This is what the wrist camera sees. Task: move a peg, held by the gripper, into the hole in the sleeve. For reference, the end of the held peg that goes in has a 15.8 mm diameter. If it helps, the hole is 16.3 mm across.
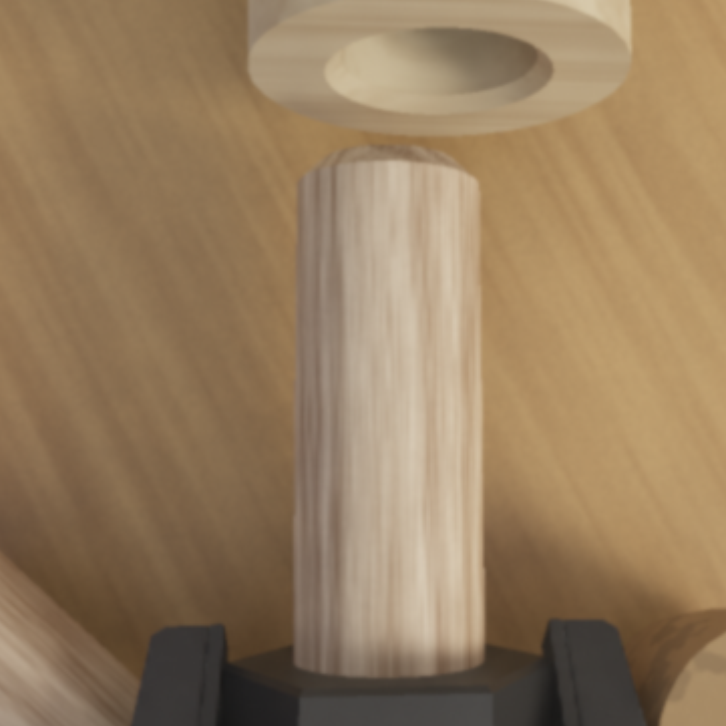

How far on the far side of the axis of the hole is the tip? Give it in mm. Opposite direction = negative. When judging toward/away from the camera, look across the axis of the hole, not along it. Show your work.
Tip at (388, 165), hole at (439, 75)
Gap along the axis ≈ 6.1 mm
Pushed straight in, it lands at (387, 97)
Its miss has a component of 21.7 px away from the camera
Scale that way ≈ 4.32 px/mm
Offset = 21.7 / 4.32 = 5.0 mm
Final answer: 5.0
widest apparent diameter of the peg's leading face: 135 px
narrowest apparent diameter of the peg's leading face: 39 px
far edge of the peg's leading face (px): (389, 184)
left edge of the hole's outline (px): (340, 75)
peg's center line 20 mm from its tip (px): (388, 394)
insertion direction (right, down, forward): [-0.01, -0.99, 0.10]
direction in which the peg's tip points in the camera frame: [-0.01, -0.99, 0.10]
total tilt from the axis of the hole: 0°
